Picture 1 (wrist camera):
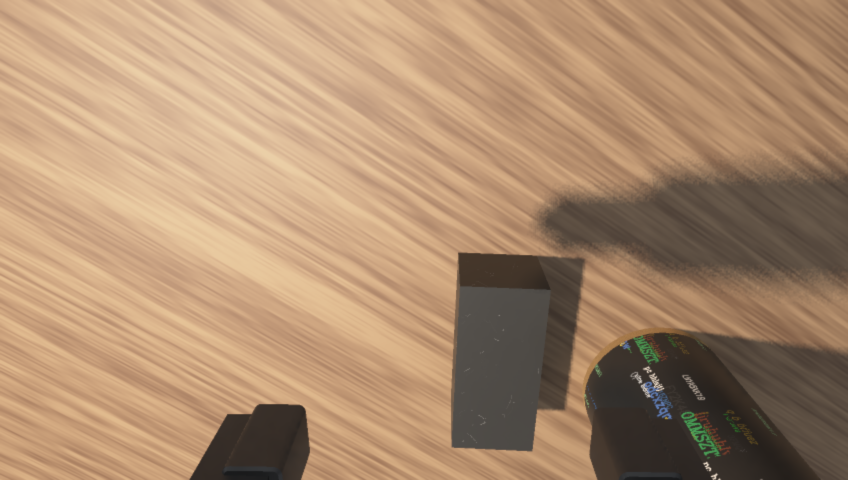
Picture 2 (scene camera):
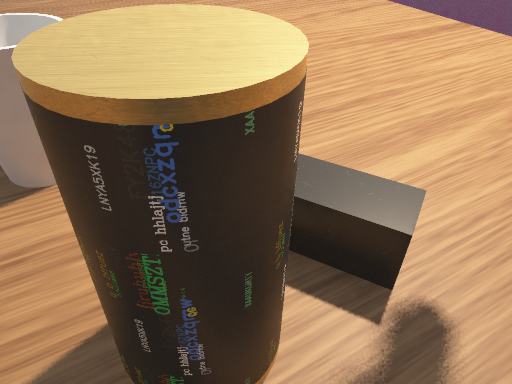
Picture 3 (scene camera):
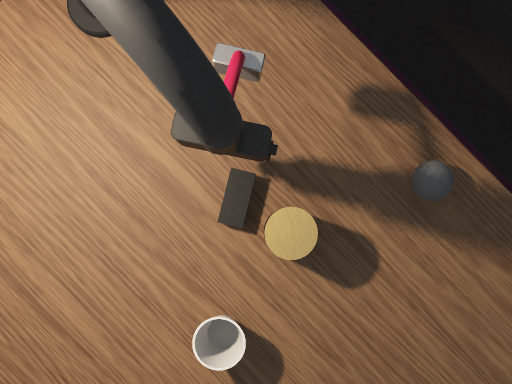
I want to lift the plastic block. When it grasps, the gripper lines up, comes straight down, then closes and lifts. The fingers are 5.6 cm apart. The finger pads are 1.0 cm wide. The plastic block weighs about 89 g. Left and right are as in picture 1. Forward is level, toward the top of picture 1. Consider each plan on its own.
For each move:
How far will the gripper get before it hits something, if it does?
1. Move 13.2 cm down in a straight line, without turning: All the way
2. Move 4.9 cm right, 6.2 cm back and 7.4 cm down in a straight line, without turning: About 8.1 cm
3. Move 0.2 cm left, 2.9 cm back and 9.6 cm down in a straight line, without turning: All the way
